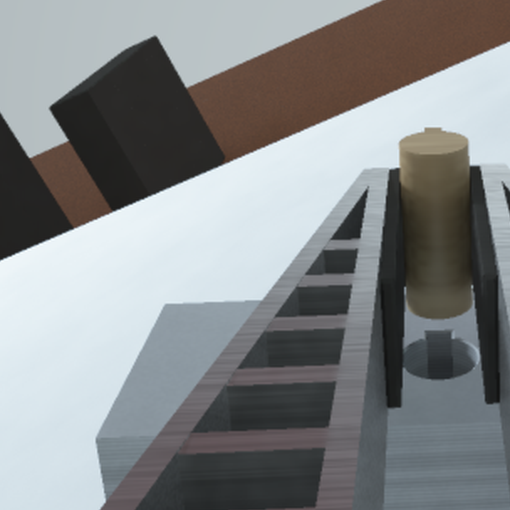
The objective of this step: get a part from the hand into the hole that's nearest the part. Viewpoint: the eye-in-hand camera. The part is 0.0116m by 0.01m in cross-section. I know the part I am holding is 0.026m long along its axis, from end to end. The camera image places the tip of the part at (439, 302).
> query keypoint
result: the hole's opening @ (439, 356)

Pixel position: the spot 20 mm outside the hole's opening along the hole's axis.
(435, 234)
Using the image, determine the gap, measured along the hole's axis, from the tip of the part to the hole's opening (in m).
0.0074 m
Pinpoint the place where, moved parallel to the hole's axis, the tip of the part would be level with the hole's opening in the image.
(441, 345)
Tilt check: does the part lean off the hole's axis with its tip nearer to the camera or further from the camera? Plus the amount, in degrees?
0 deg
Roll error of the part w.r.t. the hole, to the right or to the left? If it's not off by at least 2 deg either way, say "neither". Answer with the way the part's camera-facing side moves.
neither
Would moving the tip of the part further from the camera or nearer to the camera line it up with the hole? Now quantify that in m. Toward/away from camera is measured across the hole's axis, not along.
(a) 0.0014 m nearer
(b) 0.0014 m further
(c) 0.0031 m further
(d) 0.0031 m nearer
d
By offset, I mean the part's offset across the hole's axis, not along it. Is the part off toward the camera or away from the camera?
away from the camera
